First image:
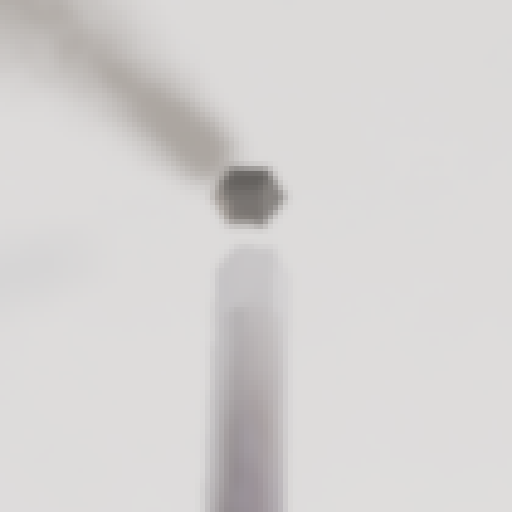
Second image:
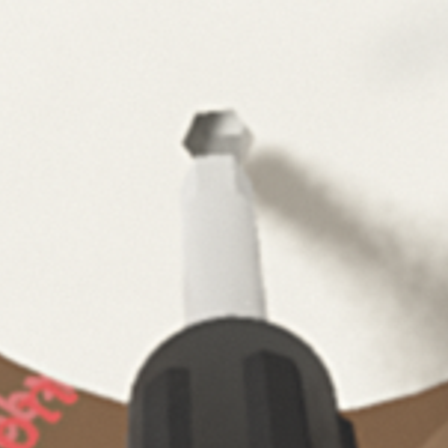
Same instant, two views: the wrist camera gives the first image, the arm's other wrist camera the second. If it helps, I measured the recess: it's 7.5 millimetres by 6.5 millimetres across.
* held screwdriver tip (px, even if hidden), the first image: (252, 269)
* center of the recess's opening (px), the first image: (248, 197)
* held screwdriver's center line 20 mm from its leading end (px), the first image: (248, 410)
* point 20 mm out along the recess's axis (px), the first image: (257, 308)
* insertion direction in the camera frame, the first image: [0.03, -0.63, 0.77]
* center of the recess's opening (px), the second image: (218, 140)
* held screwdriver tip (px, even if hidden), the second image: (215, 183)
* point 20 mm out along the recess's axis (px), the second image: (214, 235)
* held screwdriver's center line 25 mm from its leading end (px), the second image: (223, 292)
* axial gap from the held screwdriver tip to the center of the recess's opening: 0.012 m
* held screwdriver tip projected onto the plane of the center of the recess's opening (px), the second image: (217, 131)
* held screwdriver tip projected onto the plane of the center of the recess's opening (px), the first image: (247, 207)

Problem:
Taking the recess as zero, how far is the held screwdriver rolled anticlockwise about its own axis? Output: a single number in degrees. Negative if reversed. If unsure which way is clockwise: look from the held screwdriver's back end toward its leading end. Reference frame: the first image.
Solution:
-3

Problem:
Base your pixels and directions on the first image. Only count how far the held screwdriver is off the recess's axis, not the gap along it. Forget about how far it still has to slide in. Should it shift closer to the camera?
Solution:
Yes

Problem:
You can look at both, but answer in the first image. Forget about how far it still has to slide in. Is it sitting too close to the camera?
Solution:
No

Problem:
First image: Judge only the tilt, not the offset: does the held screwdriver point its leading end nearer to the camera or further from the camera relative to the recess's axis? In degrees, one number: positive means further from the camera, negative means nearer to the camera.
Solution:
-5

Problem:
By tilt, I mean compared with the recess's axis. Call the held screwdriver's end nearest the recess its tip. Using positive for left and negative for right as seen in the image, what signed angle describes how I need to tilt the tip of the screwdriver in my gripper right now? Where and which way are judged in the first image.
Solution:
4°

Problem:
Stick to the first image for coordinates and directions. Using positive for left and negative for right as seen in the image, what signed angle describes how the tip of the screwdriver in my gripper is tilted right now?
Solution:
-4°

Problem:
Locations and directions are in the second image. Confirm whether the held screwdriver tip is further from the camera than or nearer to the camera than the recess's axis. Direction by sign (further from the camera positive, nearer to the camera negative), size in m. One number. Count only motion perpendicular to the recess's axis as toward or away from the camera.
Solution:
-0.001

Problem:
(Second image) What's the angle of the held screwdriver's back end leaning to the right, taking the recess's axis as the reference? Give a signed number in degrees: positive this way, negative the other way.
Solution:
2

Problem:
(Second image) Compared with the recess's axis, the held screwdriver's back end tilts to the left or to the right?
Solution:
right
